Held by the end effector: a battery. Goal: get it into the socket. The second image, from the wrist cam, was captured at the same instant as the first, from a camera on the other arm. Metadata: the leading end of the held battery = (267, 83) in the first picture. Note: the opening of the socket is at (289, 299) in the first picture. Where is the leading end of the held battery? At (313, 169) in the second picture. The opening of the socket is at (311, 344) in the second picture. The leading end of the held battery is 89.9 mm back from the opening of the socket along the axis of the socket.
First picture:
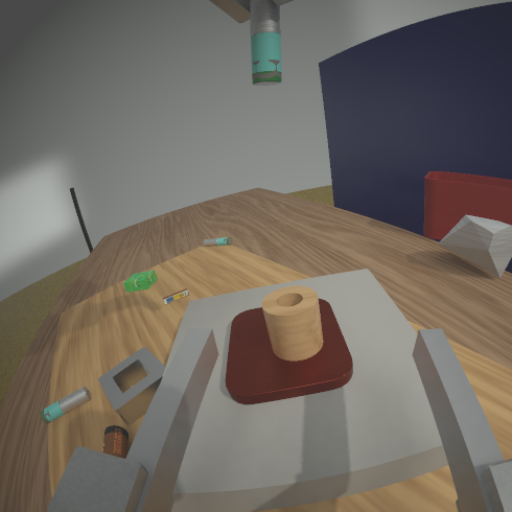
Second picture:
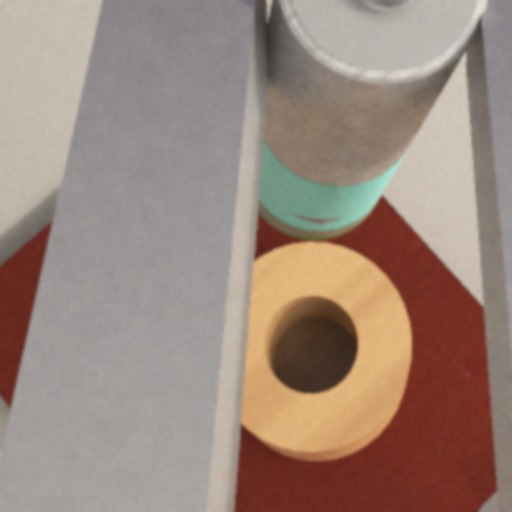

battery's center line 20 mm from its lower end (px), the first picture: (265, 35)
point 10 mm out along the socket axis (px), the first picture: (286, 279)
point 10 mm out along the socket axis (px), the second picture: (308, 334)
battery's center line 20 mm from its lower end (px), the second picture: (338, 101)
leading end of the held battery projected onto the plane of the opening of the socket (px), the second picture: (335, 320)
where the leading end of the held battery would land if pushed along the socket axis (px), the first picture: (298, 297)
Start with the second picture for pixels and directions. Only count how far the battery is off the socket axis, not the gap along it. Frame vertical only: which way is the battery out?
Toward the top
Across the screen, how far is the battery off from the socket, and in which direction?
3.0 mm to the right
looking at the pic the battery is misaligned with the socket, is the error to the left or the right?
to the right
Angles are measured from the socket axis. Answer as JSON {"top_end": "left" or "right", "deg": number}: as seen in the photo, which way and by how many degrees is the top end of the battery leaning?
{"top_end": "right", "deg": 6}
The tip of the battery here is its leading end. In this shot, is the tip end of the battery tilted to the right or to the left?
It's tilted to the left.
